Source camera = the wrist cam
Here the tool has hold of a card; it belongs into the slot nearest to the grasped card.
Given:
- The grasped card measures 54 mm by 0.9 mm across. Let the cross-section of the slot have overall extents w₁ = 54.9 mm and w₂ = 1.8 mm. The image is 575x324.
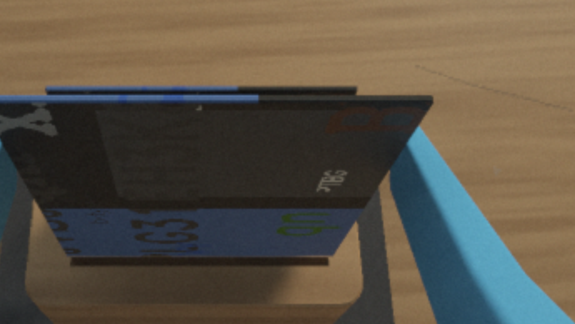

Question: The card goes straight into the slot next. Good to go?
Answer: Yes. It's lined up and straight, so guide it straight in.
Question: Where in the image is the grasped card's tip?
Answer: (199, 253)
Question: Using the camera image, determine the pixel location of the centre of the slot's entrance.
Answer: (199, 261)
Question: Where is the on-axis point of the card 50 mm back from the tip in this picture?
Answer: (202, 184)
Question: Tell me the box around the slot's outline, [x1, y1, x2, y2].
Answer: [72, 256, 326, 266]
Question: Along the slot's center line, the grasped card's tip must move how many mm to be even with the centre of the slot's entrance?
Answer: Unclear when looking along the axis: about 0 to 16 mm. A look from the side would help.
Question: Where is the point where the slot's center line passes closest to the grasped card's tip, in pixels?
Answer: (200, 252)
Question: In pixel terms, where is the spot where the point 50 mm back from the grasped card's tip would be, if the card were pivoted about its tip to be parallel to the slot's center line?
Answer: (202, 184)
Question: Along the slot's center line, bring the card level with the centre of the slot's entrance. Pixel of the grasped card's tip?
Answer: (199, 263)
